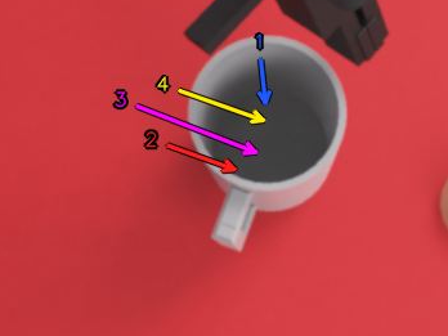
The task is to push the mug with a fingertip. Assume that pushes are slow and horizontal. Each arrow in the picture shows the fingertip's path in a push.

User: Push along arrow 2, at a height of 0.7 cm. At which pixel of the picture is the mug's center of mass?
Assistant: (265, 144)

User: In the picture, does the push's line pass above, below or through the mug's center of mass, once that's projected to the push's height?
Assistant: Below it

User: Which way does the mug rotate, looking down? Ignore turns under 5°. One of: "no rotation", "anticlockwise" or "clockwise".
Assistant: anticlockwise
